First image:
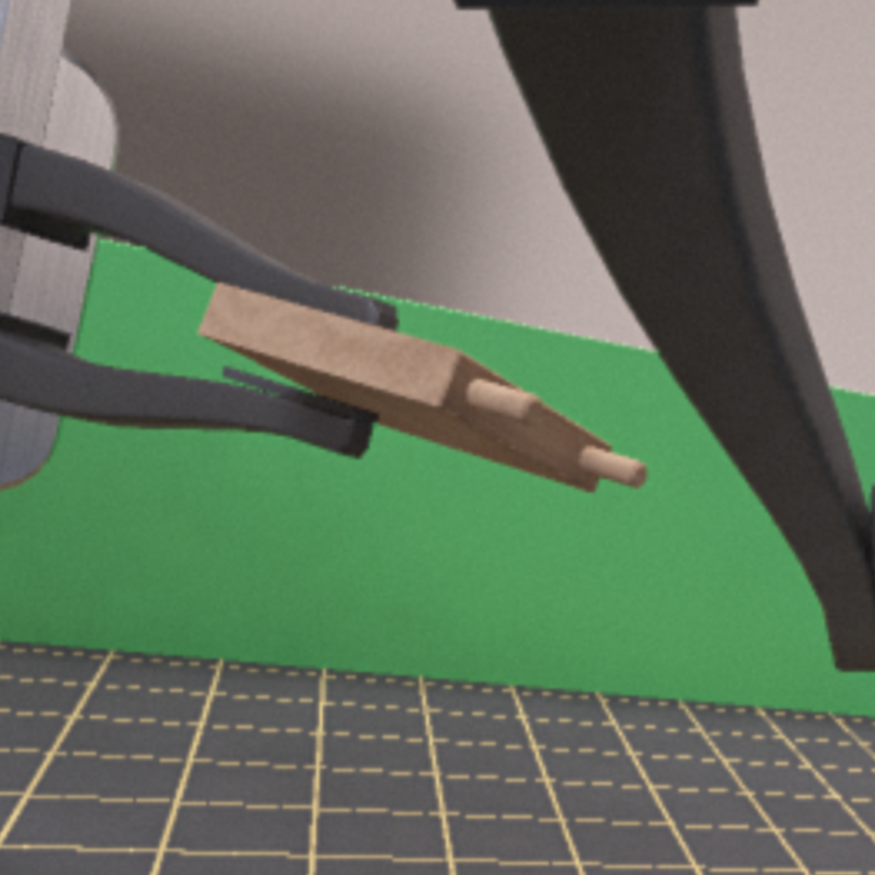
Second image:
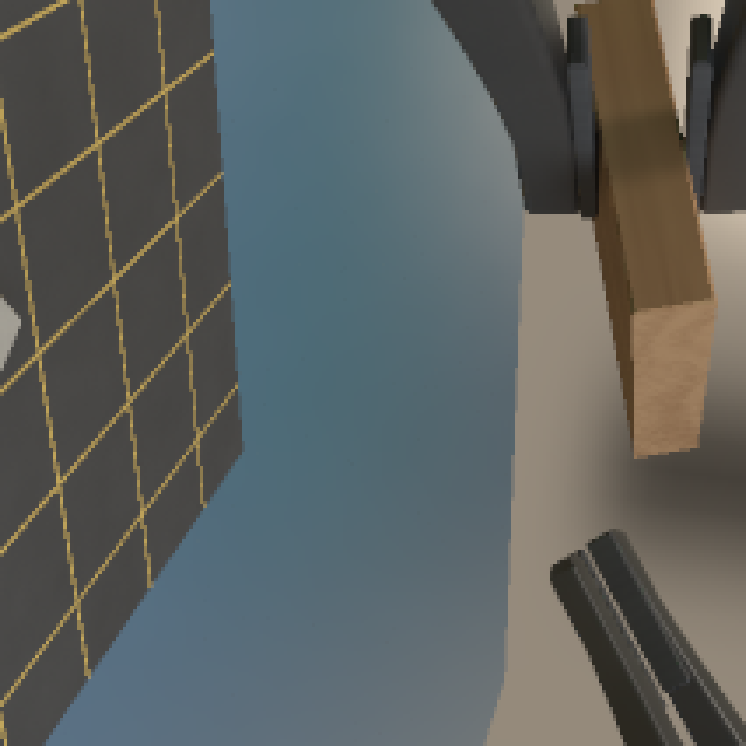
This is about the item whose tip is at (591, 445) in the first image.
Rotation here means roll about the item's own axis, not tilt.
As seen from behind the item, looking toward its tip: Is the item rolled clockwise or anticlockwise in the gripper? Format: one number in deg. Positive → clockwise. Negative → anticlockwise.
-10
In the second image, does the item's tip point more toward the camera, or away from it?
Away
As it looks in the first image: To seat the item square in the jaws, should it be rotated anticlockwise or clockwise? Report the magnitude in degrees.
10° anticlockwise
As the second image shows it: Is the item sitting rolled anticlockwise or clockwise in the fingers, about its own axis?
Anticlockwise
